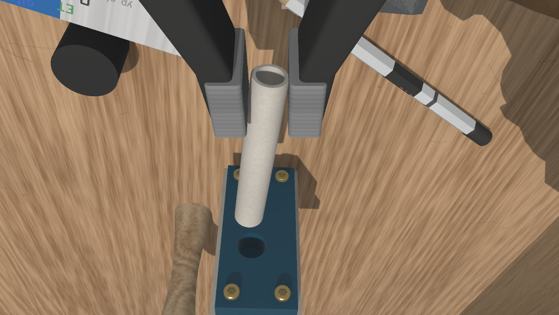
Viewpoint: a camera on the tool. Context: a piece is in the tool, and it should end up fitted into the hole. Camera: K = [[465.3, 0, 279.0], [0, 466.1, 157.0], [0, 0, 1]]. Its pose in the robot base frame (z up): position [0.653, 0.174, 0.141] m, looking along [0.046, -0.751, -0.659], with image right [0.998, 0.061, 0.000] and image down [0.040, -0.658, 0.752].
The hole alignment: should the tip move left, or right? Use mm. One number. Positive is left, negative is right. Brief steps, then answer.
Tip at x=248, y=215, hole at x=251, y=245
Gap along the axis ≈ 19.7 mm
Pushed straight in, it lands at x=248, y=244
Its miss has a component of 3.4 px left
Scale that way ≈ 2.62 px/mm
Offset = 3.4 / 2.62 = 1.3 mm
Answer: -1.3

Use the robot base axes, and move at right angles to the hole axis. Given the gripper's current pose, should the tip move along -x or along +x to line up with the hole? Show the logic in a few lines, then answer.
Move right ≈ 1.3 mm, along [1.00, 0.00, -0.02]
Move farther from the camera ≈ -0.4 mm, along [-0.02, 0.00, -1.00]
x: 1.3 × 1.0 + -0.4 × -0.02 = 1.3 mm
Answer: +x

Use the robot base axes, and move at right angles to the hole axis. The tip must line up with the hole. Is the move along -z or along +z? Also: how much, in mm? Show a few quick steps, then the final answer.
Move right ≈ 1.3 mm, along [1.00, 0.00, -0.02]
Move farther from the camera ≈ -0.4 mm, along [-0.02, 0.00, -1.00]
z: 1.3 × -0.02 + -0.4 × -1.0 = 0.4 mm
Answer: +z, 0.4 mm

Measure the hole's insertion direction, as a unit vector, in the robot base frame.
[0.00, -1.00, 0.00]

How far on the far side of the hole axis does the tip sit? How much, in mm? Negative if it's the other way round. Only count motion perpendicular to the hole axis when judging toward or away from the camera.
0.4

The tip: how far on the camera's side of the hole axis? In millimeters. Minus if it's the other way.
-0.4

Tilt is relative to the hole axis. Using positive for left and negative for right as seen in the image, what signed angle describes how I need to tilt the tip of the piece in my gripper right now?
-4°

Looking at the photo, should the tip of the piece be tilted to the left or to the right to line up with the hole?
To the right.

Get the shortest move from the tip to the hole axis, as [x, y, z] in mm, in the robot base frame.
[1.3, 0.0, 0.4]
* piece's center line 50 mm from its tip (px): x=264, y=110
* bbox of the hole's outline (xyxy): [237, 232, 265, 258]
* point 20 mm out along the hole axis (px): x=252, y=215
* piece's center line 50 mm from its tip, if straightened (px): x=250, y=110
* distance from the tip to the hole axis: 1.3 mm
